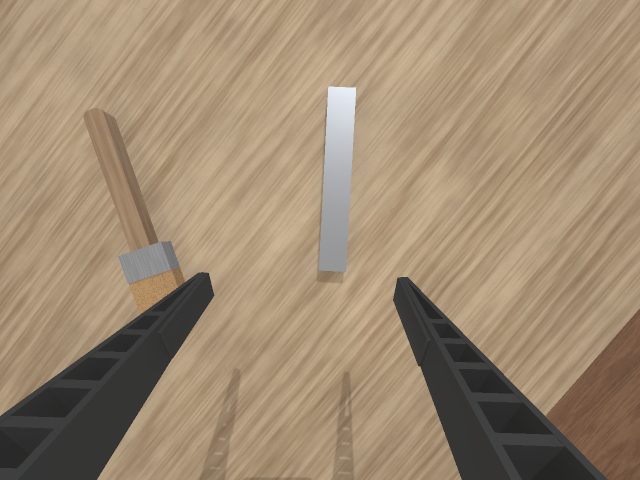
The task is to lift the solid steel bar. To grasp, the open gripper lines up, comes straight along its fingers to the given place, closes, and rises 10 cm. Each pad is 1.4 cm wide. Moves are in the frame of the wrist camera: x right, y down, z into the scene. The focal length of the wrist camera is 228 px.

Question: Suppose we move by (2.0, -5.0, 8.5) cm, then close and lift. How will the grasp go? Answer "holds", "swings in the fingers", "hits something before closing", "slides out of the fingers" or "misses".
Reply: holds
